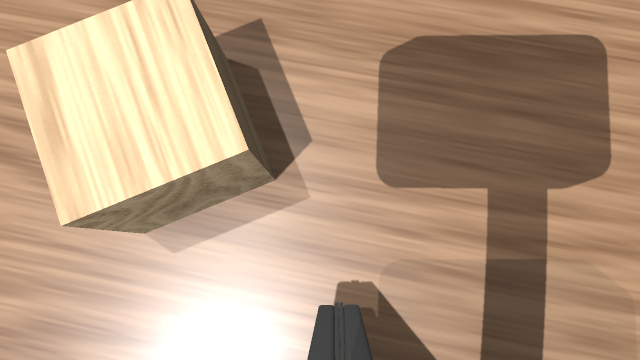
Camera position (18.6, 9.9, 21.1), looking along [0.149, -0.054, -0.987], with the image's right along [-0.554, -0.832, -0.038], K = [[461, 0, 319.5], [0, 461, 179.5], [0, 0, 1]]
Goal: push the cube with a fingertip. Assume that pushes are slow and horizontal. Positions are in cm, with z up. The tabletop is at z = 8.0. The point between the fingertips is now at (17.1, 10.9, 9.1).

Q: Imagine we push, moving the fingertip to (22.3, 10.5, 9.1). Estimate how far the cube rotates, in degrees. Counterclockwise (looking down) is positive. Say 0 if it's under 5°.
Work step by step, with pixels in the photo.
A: The push goes from (339, 325) to (243, 151).
In the photo, it goes mostly up.
The center of mass is at (160, 125). Projected to the push's height, it's at (173, 134).
The push's line passes right of the center of mass.
Pushing up, right of the center of mass, turns it counterclockwise.
Answer: 18

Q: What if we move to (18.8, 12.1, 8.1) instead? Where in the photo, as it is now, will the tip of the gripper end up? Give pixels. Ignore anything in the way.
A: (267, 294)

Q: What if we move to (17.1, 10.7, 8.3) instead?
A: (345, 316)

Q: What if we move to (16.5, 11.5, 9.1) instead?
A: (332, 358)
